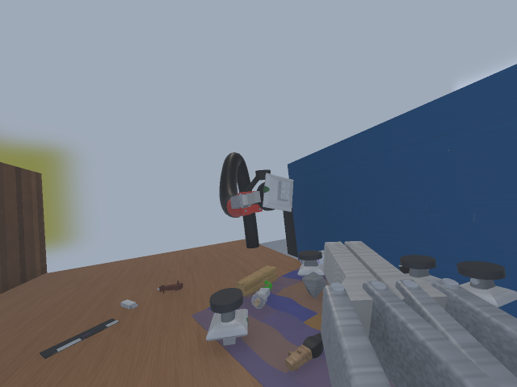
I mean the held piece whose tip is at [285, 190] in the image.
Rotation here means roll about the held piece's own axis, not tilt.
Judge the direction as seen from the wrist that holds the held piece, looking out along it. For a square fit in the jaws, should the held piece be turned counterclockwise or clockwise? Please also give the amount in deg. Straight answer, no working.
clockwise, 15°

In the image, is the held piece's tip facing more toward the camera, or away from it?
toward

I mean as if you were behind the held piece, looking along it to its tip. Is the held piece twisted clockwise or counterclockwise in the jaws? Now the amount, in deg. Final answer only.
counterclockwise, 15°
